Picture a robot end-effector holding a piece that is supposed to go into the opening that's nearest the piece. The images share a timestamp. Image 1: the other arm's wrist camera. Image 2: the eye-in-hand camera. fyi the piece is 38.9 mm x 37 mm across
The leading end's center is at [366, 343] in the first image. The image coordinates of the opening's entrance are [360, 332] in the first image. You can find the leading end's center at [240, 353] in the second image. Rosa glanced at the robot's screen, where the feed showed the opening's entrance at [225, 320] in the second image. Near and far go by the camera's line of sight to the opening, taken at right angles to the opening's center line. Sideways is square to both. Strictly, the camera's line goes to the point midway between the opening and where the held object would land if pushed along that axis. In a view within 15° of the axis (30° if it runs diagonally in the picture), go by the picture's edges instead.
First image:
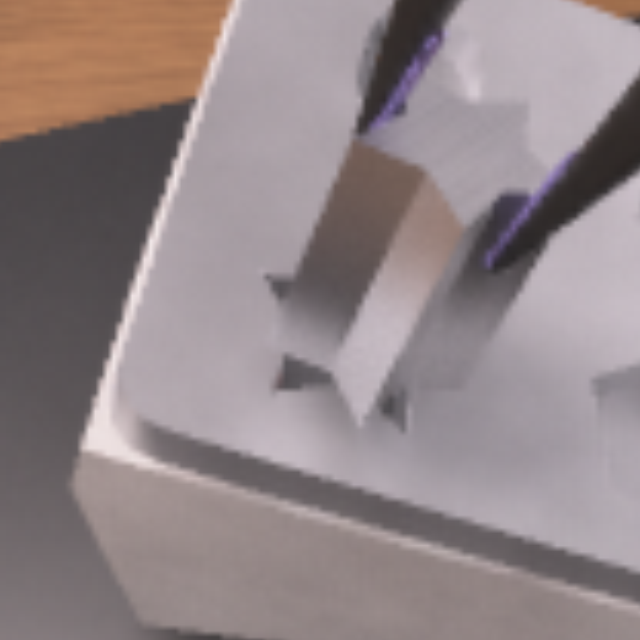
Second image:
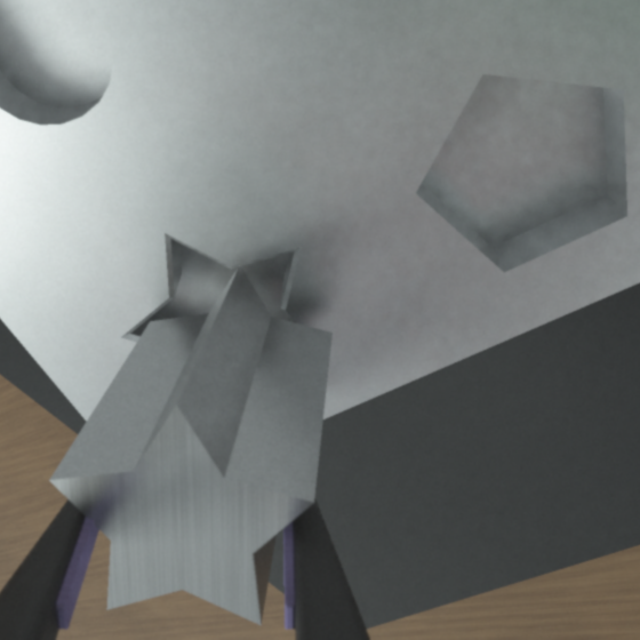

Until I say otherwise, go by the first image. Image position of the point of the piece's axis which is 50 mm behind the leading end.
[454, 166]
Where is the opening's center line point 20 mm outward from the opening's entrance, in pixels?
[389, 279]
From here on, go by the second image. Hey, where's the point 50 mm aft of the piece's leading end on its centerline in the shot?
[188, 503]
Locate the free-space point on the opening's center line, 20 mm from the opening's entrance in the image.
[215, 374]
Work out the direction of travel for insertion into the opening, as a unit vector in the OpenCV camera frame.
[0.04, -0.43, 0.90]
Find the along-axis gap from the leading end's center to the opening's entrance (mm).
5.8 mm
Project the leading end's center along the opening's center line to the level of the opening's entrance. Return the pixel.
[242, 338]
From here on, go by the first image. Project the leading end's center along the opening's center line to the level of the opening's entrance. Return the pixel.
[357, 357]
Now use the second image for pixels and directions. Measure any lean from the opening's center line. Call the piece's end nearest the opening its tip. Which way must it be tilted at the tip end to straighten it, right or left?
left
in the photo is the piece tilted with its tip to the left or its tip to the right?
right
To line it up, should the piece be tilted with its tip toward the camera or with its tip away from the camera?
Tilt it 7° with its tip toward the camera.
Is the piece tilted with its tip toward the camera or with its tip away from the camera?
It's tilted 7° with its tip away from the camera.
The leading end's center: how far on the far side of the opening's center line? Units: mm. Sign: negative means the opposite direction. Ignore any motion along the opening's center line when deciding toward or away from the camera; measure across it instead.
4.1
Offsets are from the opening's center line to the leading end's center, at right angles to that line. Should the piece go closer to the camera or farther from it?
Closer
